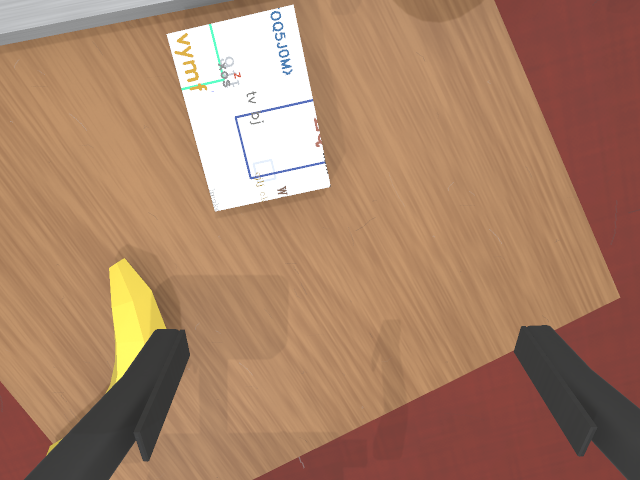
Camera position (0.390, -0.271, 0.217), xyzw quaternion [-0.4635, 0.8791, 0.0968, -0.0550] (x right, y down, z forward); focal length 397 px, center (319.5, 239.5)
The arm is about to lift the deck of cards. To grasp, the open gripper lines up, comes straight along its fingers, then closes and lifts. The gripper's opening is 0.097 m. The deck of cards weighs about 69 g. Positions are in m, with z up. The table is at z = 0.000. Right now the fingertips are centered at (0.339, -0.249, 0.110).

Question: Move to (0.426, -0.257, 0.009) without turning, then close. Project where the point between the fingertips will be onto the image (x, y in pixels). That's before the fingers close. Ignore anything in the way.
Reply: (252, 106)

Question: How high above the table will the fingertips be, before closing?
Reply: 0.009 m

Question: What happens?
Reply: It's held firmly, and lifts cleanly.

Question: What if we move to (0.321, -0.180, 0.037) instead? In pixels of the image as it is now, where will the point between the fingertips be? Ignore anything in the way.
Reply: (246, 371)
